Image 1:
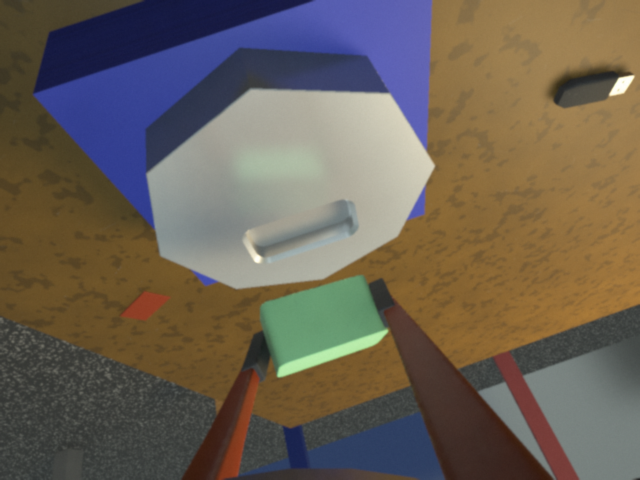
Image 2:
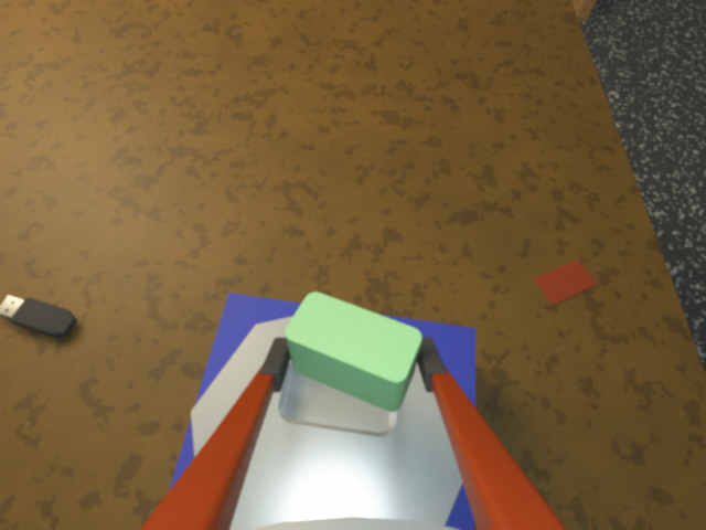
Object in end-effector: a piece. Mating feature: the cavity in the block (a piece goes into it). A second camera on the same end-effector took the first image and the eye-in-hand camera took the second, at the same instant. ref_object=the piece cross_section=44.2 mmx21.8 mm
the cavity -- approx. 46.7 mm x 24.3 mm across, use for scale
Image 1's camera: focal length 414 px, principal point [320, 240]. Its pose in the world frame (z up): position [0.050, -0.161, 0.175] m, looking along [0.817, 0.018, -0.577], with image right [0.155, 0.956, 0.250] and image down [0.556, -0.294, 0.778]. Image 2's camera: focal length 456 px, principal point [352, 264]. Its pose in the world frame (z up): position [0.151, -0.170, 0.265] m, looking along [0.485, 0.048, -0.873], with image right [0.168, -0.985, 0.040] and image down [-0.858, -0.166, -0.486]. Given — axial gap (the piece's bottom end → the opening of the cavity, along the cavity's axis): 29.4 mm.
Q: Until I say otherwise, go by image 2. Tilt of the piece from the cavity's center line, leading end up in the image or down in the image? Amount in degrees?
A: Down, 10.6°

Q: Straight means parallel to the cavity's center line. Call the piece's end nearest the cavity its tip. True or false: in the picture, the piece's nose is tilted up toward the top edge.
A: False

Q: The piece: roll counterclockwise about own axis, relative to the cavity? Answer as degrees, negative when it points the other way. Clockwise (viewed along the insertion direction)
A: -16.4

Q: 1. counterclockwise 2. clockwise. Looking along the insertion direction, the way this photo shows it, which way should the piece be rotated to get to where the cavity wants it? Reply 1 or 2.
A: 1

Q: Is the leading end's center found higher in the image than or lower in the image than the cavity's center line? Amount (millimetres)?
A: Higher, 4.1 mm

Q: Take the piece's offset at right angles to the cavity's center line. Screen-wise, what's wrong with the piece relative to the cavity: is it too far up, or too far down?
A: It's too far up on the screen.

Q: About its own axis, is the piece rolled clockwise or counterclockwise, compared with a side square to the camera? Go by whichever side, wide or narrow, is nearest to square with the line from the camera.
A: Clockwise

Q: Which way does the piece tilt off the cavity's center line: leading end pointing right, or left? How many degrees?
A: Right, 2.3°

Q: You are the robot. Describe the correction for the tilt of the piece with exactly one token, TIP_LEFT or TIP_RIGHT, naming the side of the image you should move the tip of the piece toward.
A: TIP_LEFT

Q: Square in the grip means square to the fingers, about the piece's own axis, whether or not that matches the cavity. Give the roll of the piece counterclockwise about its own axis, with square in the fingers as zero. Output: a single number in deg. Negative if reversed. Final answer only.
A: -24.2

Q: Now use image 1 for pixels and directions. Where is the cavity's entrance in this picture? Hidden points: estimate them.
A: [302, 233]

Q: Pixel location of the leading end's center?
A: [311, 297]

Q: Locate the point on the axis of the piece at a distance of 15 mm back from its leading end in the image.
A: [324, 331]

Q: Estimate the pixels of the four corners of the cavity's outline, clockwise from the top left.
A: [243, 234], [349, 199], [355, 232], [261, 263]

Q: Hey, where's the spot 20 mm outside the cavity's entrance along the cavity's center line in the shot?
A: [313, 270]

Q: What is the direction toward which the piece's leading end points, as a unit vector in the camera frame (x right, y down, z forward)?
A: [-0.34, -0.84, 0.42]

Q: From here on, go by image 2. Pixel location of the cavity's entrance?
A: [339, 396]

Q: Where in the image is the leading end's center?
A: [353, 367]

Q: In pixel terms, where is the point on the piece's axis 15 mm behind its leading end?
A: [353, 347]

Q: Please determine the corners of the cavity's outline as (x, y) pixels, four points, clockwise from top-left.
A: [292, 361], [395, 376], [390, 433], [280, 416]

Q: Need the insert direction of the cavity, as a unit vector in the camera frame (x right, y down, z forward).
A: [-0.04, 0.49, 0.87]

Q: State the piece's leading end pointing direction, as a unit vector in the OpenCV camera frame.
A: [0.00, 0.64, 0.77]

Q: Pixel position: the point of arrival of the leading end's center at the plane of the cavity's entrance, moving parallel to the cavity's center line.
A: [350, 386]

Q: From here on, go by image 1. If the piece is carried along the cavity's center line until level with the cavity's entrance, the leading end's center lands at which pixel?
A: [296, 242]
